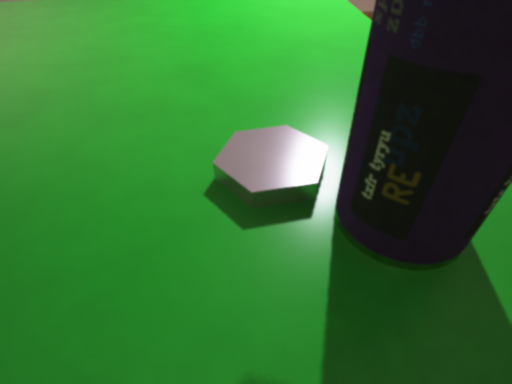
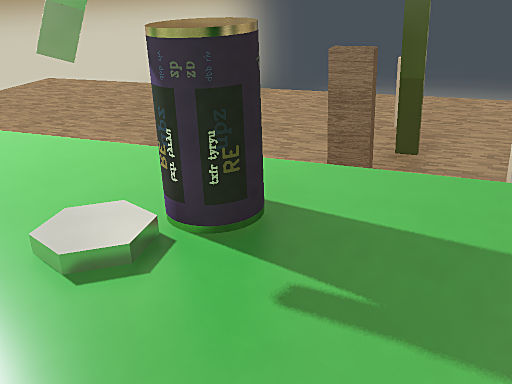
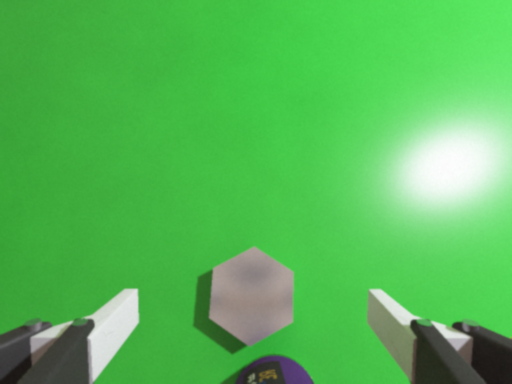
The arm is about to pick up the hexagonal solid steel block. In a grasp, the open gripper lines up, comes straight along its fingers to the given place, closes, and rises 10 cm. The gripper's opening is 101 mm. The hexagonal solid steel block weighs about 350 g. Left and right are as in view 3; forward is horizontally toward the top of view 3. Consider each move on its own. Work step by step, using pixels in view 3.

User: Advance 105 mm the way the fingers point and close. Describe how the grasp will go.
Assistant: Open fingertips: [190, 243] and [316, 243]
Their height above the table: 19 mm
Way in: clear.
Between the pads: nothing. They close 4 mm short of it.
Answer: The fingers miss it, and close on air.

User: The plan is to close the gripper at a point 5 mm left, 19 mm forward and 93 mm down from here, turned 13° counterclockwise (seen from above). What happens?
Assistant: Open fingertips: [180, 281] and [309, 249]
Their height above the table: 24 mm
Way in: clear.
Between the pads: nothing. They close 10 mm short of it.
Answer: The fingers miss it, and close on air.
